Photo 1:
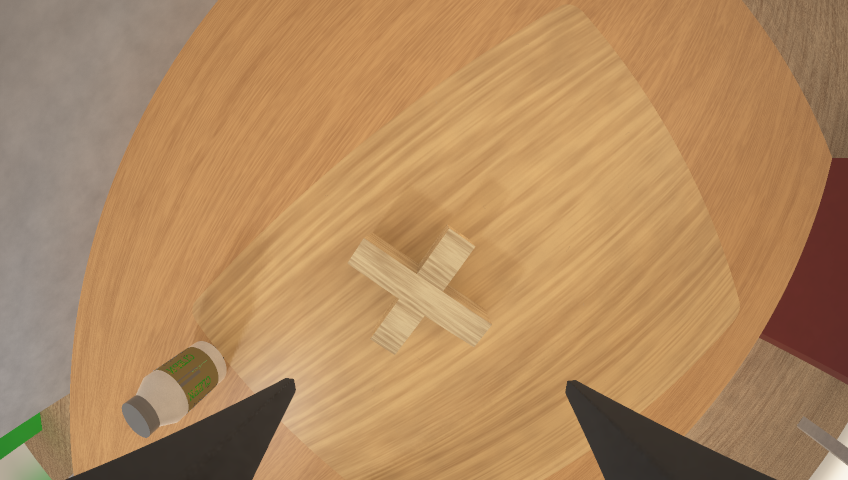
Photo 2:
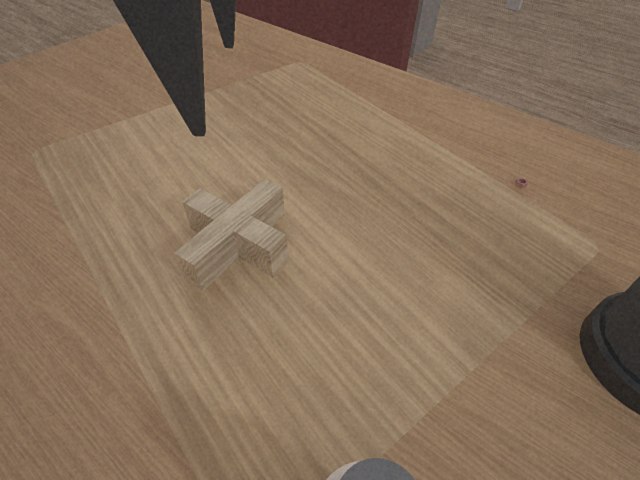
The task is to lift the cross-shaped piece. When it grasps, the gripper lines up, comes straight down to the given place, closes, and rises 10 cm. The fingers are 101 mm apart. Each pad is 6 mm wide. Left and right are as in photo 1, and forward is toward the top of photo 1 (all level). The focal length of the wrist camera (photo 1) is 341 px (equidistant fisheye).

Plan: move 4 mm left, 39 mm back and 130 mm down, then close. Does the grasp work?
No.
